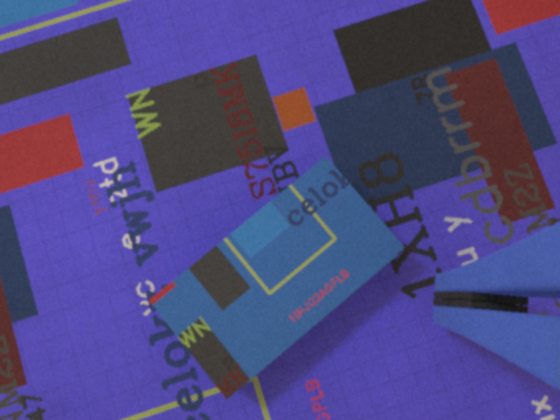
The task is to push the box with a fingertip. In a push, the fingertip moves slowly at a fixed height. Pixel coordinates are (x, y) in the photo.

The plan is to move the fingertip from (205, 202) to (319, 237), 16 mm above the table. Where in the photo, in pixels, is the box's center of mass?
(278, 275)

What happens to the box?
It slides, and turns clockwise by about 35° (seen from above).
